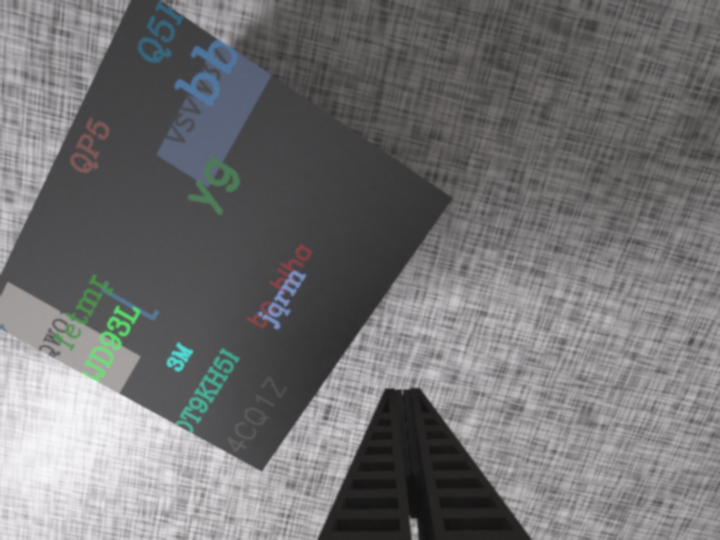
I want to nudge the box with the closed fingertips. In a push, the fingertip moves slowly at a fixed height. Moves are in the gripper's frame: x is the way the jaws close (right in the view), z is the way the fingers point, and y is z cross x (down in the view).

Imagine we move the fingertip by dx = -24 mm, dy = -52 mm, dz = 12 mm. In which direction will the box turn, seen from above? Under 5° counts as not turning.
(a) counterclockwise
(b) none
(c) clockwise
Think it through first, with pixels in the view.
The push goes from (401, 409) to (308, 224).
In the view, it goes mostly up.
The center of mass is at (243, 233). Projected to the push's height, it's at (227, 245).
The push's line passes right of the center of mass.
Pushing up, right of the center of mass, turns it counterclockwise.
Answer: a

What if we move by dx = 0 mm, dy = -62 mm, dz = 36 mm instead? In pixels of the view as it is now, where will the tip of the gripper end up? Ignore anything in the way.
(397, 160)

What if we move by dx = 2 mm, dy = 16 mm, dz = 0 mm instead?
(407, 450)

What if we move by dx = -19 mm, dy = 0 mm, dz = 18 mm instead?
(339, 369)

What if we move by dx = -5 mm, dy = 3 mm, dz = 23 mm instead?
(381, 367)

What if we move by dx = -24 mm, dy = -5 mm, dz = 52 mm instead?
(328, 301)

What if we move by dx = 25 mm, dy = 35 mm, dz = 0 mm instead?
(477, 490)
